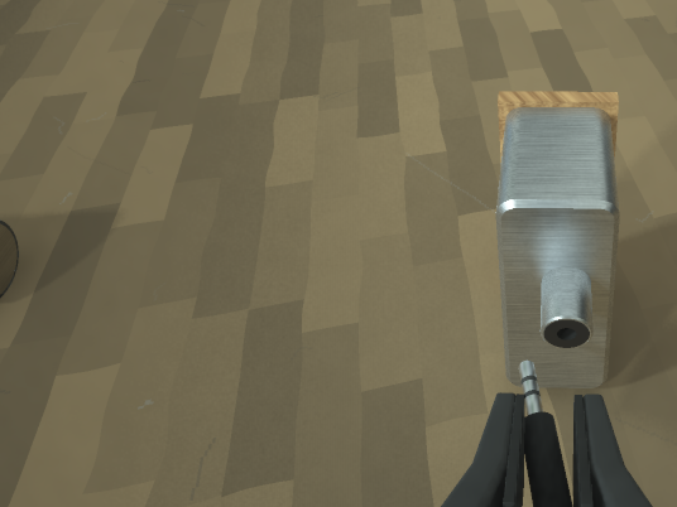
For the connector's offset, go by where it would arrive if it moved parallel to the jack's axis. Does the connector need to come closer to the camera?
Yes.

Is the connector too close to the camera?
No.

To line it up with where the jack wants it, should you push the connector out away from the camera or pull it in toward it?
Pull in

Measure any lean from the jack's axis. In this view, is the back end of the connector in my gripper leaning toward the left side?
No

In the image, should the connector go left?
No

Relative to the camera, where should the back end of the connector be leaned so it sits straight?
Away from the camera

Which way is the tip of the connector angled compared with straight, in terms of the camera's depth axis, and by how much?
Away from the camera, 2°
